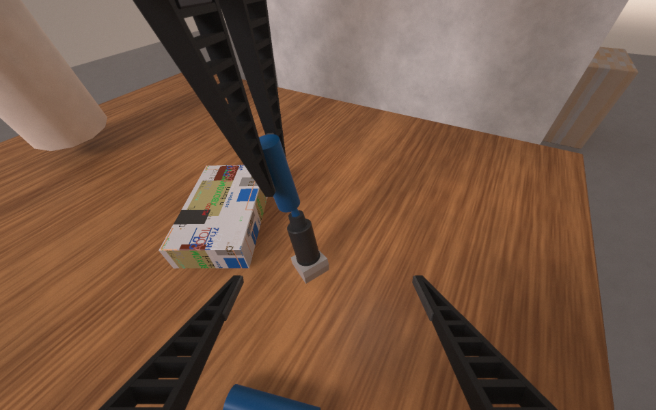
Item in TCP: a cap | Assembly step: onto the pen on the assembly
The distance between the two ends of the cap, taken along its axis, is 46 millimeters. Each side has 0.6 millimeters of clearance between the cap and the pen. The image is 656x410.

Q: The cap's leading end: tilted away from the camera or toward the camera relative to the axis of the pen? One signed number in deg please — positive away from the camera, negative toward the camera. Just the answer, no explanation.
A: 12
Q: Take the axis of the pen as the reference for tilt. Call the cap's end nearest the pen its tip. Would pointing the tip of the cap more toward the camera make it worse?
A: No
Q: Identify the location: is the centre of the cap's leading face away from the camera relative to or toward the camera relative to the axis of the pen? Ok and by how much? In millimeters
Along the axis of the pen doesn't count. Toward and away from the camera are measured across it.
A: Away, 1 mm
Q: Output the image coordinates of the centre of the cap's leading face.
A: (289, 204)
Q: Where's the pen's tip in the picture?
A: (293, 207)
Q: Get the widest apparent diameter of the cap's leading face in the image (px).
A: 23 px
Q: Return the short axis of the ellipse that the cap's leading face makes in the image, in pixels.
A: 15 px
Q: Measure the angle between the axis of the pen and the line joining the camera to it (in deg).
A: 60°
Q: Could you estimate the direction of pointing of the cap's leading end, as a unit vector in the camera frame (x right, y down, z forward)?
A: [0.16, 0.70, 0.70]
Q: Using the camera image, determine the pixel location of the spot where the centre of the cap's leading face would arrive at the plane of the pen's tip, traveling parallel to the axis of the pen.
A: (290, 207)
